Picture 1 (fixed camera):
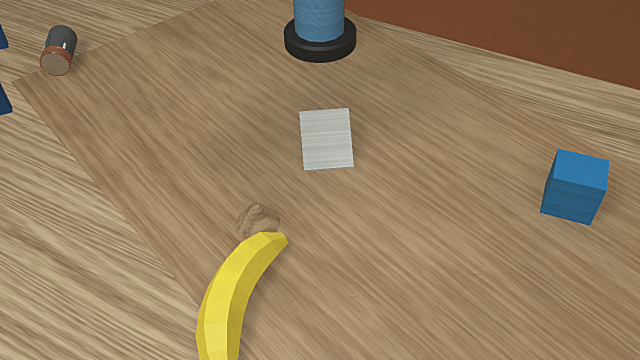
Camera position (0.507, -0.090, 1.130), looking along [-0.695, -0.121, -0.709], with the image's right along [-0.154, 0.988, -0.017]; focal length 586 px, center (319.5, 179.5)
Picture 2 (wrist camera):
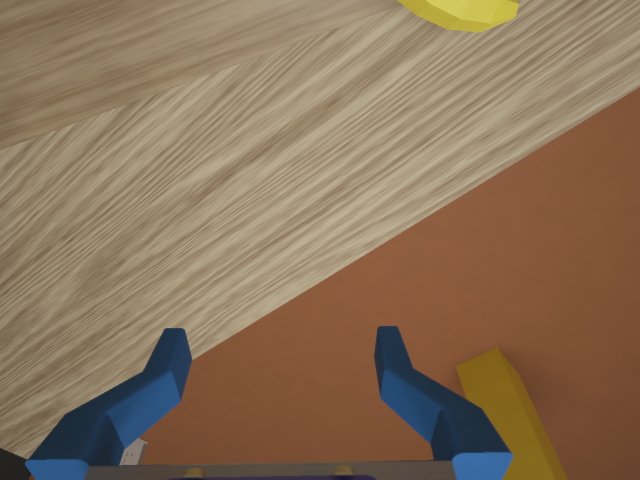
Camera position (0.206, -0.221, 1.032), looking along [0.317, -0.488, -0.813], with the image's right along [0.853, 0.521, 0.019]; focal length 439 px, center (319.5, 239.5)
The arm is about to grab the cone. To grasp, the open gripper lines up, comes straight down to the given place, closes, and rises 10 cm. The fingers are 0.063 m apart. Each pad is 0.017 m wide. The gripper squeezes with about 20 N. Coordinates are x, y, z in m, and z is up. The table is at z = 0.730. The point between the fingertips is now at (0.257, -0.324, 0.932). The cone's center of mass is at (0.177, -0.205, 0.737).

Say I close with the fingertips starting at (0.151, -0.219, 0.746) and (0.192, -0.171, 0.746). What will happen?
It slips out of the fingers as they lift.
